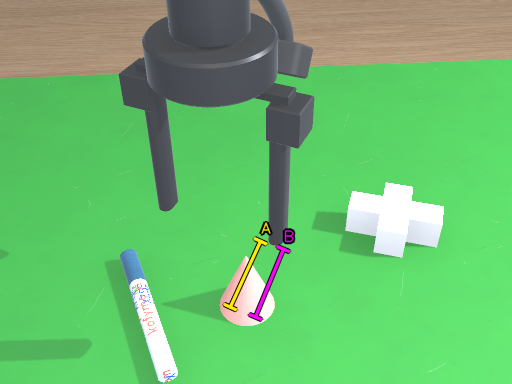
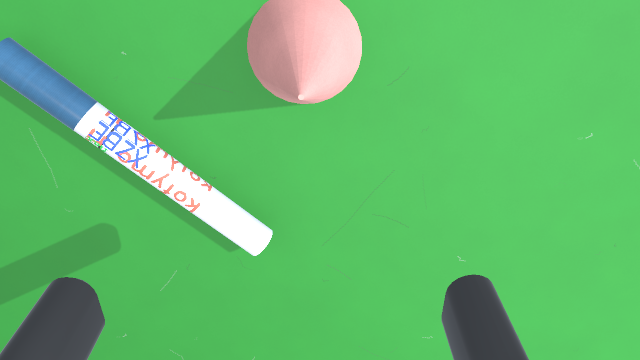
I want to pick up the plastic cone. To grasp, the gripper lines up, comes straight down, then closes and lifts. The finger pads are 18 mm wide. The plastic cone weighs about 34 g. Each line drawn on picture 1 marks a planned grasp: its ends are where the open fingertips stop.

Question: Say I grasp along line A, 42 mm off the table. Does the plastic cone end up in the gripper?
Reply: Yes
